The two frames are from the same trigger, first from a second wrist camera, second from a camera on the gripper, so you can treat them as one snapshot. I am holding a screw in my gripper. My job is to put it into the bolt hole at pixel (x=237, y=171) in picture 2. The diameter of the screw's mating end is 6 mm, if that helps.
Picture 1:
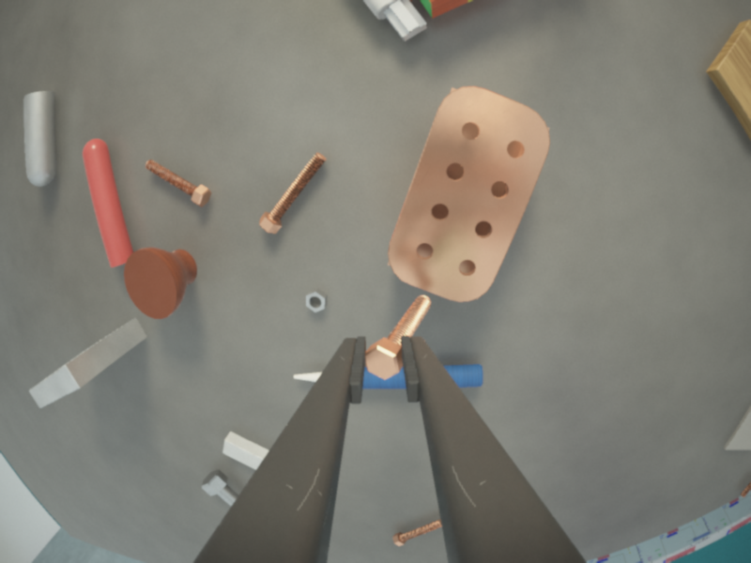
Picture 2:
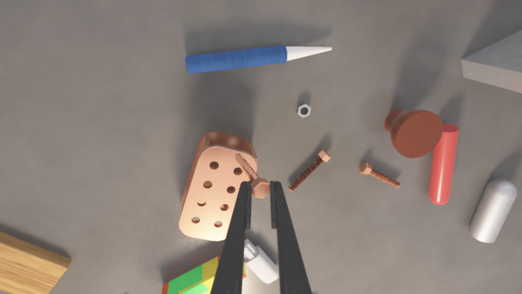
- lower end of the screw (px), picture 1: (423, 302)
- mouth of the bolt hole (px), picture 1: (424, 251)
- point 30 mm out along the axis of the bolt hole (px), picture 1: (420, 277)
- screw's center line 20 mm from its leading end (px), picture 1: (407, 326)
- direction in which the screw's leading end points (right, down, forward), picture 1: [0.37, -0.33, 0.87]
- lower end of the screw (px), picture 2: (238, 156)
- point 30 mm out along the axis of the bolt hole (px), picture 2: (242, 195)
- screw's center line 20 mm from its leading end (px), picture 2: (248, 170)
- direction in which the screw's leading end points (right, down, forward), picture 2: [-0.36, -0.38, 0.85]
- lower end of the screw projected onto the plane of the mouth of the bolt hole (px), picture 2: (236, 150)
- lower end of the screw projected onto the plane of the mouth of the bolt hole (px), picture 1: (424, 292)
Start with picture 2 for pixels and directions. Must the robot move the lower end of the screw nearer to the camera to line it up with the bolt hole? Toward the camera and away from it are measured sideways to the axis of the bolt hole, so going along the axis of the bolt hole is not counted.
no
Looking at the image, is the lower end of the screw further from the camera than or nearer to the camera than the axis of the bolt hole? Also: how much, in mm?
16.5 mm nearer
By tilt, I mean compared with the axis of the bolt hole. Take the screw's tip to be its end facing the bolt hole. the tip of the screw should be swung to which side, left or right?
right
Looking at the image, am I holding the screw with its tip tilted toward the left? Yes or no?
Yes
